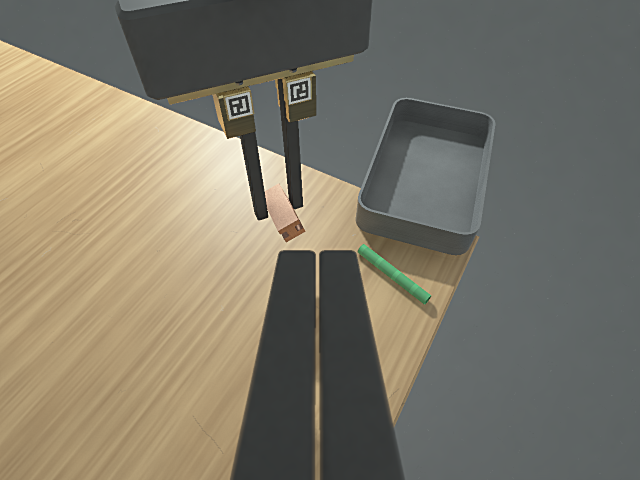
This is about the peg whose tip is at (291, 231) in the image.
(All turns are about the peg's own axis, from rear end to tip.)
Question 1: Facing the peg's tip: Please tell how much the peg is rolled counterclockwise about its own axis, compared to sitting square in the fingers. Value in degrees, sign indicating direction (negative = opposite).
19
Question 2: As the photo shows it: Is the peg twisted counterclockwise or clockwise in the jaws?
Counterclockwise
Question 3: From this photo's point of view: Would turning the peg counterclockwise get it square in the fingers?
No
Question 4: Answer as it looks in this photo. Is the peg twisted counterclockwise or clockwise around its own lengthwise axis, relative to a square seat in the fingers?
Counterclockwise
